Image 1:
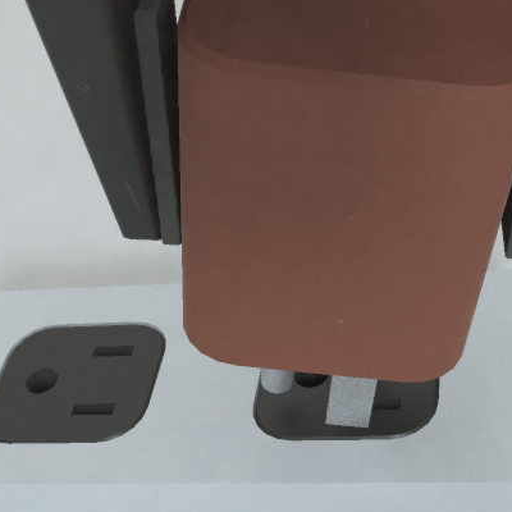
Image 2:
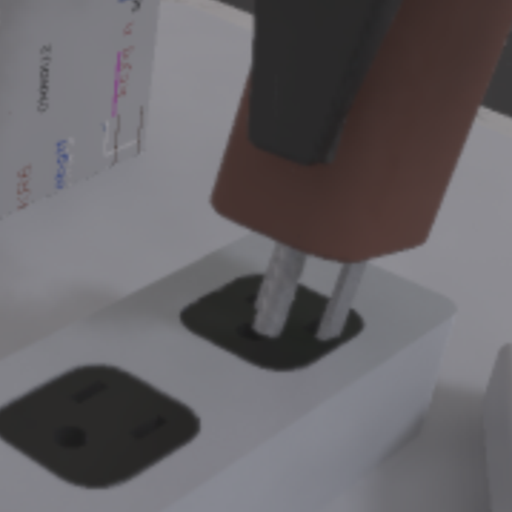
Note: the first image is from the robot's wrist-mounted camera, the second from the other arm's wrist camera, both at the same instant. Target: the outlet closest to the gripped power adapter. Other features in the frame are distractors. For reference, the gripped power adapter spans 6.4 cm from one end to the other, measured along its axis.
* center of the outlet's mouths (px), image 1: (348, 373)
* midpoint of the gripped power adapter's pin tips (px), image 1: (314, 387)
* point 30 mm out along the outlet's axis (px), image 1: (315, 226)
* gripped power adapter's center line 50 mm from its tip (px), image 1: (350, 114)
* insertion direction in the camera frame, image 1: [0.16, 0.68, 0.71]
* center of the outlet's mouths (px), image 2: (272, 319)
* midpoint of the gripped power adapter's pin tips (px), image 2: (282, 327)
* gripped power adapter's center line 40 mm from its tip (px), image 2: (362, 98)
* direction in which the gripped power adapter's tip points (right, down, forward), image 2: [-0.22, 0.87, 0.45]
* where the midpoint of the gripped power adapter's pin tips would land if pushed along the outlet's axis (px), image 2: (279, 339)
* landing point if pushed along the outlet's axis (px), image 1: (317, 397)
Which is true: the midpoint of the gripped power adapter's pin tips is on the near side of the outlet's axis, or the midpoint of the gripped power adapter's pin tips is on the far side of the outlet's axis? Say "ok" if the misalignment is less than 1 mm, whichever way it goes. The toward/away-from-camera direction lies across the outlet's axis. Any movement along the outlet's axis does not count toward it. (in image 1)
near side
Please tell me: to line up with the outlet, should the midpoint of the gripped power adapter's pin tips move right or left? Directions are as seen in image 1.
right
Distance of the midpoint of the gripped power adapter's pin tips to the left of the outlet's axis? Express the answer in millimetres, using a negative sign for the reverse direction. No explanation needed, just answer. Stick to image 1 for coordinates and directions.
5.5
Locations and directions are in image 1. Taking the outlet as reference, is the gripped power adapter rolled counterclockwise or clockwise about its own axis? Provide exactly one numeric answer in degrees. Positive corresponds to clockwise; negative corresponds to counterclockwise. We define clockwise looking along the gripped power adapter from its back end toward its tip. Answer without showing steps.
-4
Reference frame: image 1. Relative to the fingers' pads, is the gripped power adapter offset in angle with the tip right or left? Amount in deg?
left, 4°
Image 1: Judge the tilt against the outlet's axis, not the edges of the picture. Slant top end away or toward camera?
away
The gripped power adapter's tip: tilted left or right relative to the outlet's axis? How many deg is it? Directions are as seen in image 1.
left, 14°
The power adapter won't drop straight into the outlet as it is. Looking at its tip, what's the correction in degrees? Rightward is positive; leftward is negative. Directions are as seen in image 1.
+14°
